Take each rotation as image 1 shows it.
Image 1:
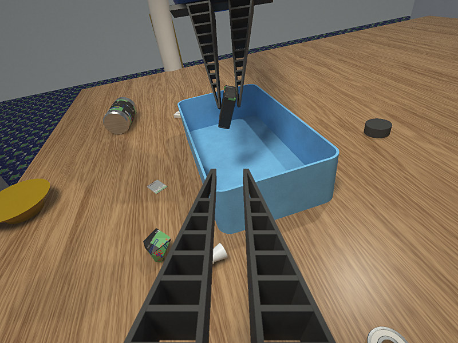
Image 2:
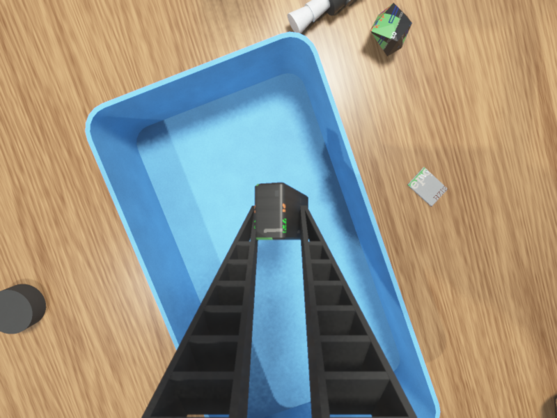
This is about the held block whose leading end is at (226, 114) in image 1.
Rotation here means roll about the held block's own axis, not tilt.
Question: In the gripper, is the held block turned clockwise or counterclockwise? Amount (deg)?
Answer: clockwise, 19°
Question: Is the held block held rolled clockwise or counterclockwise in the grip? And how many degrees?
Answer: clockwise, 19°
